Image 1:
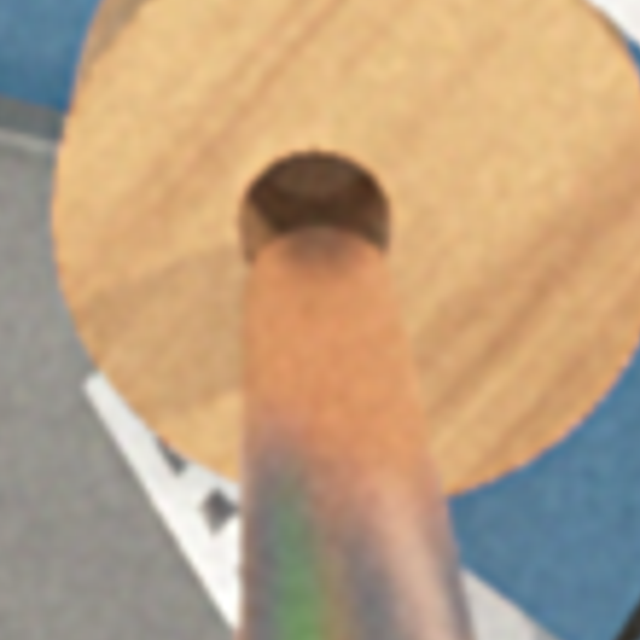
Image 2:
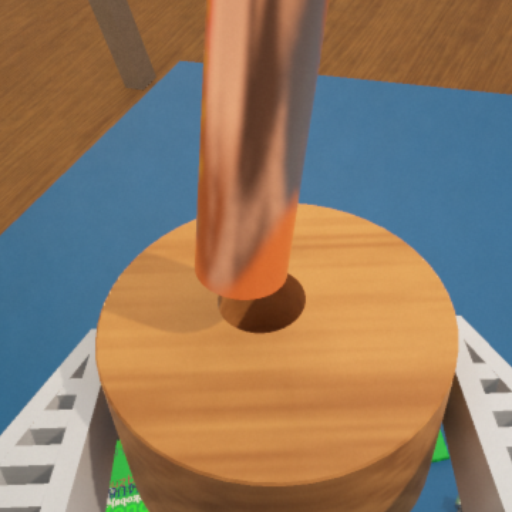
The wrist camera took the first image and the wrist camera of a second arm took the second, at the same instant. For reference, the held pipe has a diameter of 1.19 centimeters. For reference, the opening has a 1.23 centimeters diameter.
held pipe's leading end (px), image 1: [319, 304]
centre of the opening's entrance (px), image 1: [314, 224]
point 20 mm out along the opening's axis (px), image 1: [316, 320]
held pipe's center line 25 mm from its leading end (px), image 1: [328, 384]
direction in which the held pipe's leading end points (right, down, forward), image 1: [-0.05, -0.33, 0.94]
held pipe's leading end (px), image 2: [241, 268]
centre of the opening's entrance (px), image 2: [261, 298]
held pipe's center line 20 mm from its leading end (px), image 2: [254, 129]
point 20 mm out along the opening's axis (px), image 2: [255, 186]
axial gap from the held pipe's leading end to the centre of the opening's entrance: 8.6 mm
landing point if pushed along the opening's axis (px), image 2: [244, 312]
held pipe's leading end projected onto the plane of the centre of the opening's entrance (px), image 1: [318, 264]
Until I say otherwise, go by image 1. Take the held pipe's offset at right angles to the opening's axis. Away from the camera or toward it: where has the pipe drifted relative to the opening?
Away from it
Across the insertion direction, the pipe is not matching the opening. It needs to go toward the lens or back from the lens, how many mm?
Toward the lens, 3.3 mm.
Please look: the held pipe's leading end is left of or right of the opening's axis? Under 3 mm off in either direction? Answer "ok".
ok
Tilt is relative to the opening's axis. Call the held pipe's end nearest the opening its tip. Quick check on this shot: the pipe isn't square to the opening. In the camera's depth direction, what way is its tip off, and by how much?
Away from the camera, 9°
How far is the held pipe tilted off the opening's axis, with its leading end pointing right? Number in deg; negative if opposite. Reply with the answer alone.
-1
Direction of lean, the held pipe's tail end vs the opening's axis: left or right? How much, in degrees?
1° right
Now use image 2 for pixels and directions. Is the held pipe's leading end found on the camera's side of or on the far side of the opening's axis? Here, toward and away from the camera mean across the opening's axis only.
camera's side
